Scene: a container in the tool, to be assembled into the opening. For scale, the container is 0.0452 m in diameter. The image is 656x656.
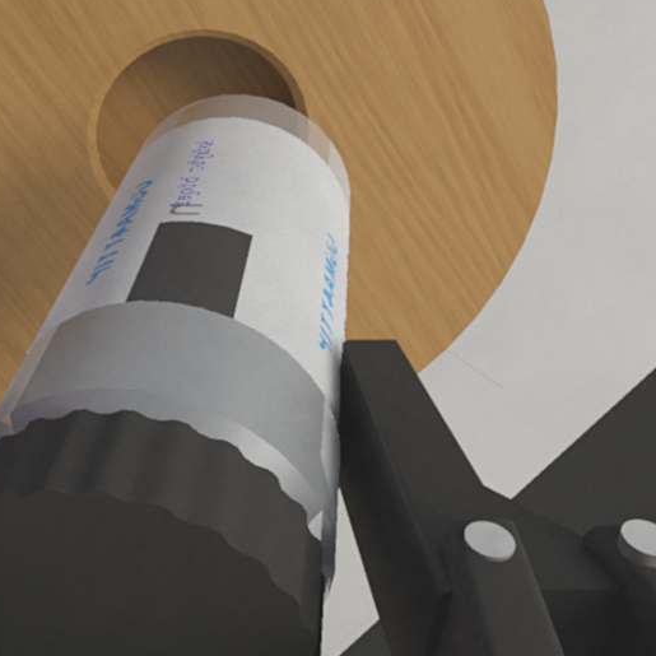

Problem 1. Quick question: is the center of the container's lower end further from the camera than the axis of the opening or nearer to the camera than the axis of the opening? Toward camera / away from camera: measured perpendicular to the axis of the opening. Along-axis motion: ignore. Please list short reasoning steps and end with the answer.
Leading end at [238, 195], opening at [197, 140]
Gap along the axis ≈ 29.9 mm
Pushed straight in, it lands at [224, 142]
Its miss has a component of 8.3 px further from the camera
Scale that way ≈ 3.92 px/mm
Offset = 8.3 / 3.92 = 2.1 mm
So: further

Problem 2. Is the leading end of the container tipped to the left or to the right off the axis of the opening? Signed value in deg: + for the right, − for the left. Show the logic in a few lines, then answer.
Leading end at [238, 195]
50 mm back along its center line: [201, 328]
If it were straight, that would be at [274, 328]
The difference has a component of 71.9 px to the left
At about 6.25 px/mm, that's 71.9 / 6.25 = 11.5 mm
Its back end leans asin(11.5 / 50) = 13° that way, so its leading end points to the right
So: 13

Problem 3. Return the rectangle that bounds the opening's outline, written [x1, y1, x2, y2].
[95, 38, 299, 231]

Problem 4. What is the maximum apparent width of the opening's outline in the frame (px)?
205

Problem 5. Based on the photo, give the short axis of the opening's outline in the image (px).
190

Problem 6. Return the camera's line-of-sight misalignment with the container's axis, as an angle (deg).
26

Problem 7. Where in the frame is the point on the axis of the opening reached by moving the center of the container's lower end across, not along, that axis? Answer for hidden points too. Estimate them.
[208, 193]
